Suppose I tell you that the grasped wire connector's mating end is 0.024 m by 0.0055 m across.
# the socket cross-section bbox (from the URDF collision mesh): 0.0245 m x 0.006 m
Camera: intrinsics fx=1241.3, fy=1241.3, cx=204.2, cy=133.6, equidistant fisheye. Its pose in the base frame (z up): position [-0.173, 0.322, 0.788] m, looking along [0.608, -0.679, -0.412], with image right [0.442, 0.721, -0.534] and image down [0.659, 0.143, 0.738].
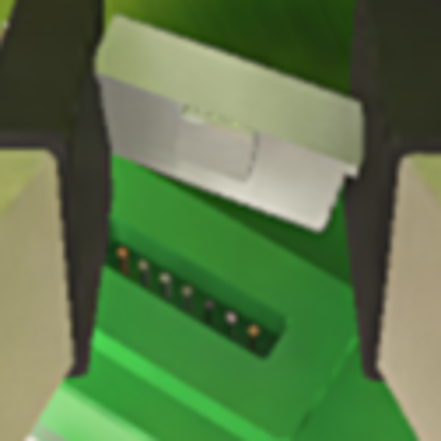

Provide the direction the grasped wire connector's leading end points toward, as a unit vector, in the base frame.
[0.80, -0.60, -0.06]

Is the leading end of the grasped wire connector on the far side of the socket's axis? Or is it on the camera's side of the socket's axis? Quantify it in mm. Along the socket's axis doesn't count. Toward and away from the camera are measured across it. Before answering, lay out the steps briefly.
Leading end at [221, 168], socket at [187, 286]
Gap along the axis ≈ 17.7 mm
Pushed straight in, it lands at [217, 237]
Its miss has a component of 49.5 px away from the camera
Scale that way ≈ 8.01 px/mm
Offset = 49.5 / 8.01 = 6.2 mm
Answer: far side, 6.2 mm

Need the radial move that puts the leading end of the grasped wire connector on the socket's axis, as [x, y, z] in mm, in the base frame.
[0.2, 0.3, 7.0]

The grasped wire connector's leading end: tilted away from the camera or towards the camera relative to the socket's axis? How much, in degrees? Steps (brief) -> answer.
If it were straight, the grasped wire connector would be seen about 27° from end-on
It's seen about 22° from end-on
Its tail end leans 27 - 22 = 5° towards the camera, so its leading end points away from the camera
Answer: away, 5 degrees

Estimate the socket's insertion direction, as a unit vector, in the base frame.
[0.84, -0.54, 0.00]

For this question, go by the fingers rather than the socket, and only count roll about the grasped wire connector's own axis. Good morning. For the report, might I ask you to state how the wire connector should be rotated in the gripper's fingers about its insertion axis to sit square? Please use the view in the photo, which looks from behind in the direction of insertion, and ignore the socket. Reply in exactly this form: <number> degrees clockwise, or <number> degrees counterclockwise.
20 degrees counterclockwise

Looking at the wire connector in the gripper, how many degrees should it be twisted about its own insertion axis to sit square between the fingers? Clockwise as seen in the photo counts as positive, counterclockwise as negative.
-20°

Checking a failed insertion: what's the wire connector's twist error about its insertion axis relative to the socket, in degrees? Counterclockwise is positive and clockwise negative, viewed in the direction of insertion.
12°

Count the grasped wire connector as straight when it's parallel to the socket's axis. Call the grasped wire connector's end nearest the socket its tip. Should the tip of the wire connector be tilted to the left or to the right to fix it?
The tip should be tilted to the right.

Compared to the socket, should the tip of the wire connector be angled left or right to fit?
Right.
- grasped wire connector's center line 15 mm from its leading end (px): [231, 108]
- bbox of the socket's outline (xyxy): [83, 213, 293, 362]
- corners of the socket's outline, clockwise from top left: [112, 213], [293, 319], [265, 362], [83, 253]
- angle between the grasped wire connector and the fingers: 56 degrees
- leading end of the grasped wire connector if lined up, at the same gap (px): [187, 221]
